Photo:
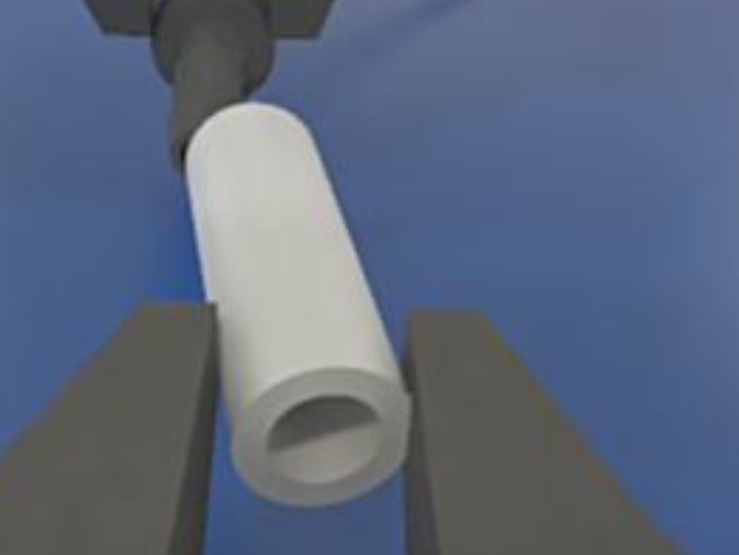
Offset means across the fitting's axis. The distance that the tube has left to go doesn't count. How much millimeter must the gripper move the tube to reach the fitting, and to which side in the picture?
5.2 mm to the left
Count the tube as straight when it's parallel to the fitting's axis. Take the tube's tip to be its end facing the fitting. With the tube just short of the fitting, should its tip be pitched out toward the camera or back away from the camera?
Out toward the camera
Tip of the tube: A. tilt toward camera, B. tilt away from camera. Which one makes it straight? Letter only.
A
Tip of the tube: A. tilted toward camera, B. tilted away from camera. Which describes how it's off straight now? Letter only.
B
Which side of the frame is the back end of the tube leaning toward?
Right
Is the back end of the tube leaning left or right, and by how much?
Right, 8.4°
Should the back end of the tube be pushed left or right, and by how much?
Left, 8.4°
